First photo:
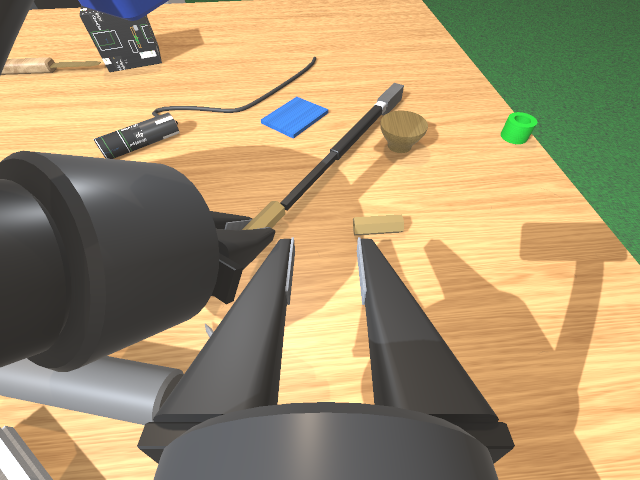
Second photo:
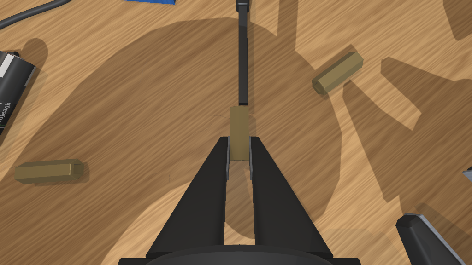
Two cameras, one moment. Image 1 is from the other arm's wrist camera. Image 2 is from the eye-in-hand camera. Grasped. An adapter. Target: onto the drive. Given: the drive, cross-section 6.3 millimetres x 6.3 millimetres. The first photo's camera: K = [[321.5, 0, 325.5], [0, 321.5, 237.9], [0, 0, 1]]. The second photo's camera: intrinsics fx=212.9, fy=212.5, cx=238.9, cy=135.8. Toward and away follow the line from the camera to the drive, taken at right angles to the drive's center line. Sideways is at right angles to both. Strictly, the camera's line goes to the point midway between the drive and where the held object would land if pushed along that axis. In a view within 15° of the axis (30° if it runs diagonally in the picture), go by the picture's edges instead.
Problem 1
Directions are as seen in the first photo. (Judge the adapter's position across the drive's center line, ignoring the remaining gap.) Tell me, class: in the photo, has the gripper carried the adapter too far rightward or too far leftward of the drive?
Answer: It has carried it too far leftward.
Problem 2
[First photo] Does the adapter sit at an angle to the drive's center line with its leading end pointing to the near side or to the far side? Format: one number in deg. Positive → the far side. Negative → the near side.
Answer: 0
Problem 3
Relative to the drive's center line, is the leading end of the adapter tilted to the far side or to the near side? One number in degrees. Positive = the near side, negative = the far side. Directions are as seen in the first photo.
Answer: 0
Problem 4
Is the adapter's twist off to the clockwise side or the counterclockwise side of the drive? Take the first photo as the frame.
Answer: clockwise
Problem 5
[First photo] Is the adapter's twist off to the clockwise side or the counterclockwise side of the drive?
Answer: clockwise
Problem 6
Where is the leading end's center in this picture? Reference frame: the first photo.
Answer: (278, 207)
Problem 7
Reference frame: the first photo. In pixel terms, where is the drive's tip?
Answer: (283, 206)
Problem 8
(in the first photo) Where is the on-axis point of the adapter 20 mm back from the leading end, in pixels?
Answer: (261, 224)
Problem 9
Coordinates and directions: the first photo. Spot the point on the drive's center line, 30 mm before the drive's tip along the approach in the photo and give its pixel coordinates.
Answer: (258, 232)
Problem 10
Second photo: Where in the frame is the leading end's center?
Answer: (239, 108)
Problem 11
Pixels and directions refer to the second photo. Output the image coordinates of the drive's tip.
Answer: (243, 104)
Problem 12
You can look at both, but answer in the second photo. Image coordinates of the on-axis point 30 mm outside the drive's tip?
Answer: (243, 147)
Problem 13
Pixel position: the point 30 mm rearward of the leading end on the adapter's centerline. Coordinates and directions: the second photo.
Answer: (239, 151)
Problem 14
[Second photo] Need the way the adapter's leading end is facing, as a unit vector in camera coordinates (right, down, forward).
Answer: [0.00, -0.99, 0.15]
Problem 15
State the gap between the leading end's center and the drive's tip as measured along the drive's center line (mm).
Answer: 3.1 mm
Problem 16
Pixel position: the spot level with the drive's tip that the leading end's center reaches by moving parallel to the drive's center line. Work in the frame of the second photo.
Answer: (239, 104)
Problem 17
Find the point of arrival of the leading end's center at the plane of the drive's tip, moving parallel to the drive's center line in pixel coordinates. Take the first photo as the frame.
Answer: (281, 204)
